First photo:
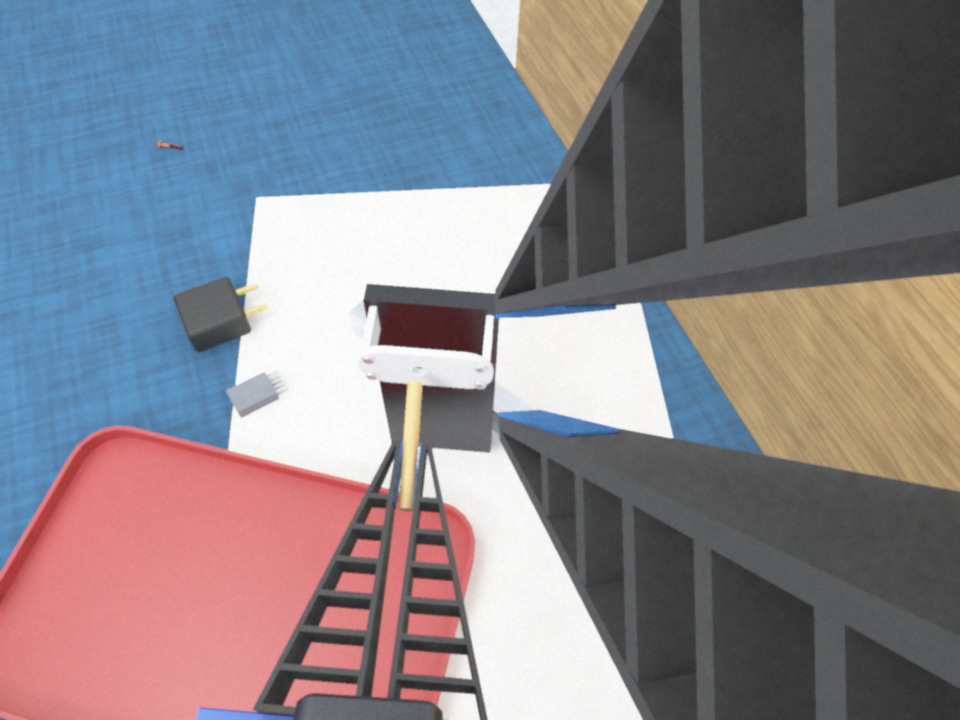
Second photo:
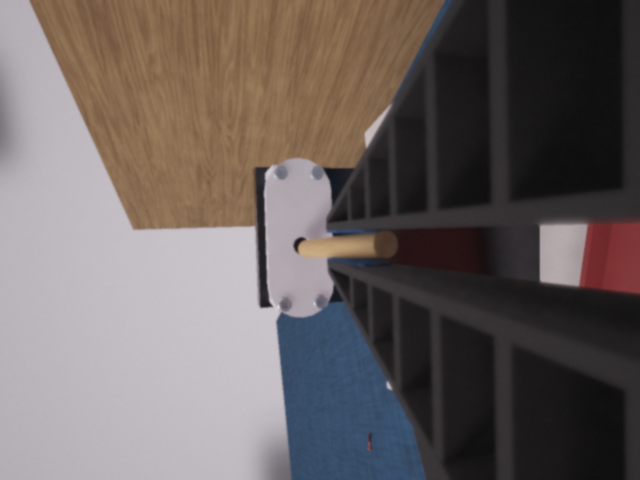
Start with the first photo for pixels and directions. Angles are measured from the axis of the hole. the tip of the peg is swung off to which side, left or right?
left
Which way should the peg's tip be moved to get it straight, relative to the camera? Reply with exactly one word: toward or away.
away
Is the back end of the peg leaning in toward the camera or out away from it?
away
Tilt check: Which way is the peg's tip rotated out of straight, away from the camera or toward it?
The tip is rotated 5° toward the camera.
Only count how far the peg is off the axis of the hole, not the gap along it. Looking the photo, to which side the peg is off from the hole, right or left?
Left
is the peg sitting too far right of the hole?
no
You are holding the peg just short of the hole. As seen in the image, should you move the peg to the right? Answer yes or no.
Yes
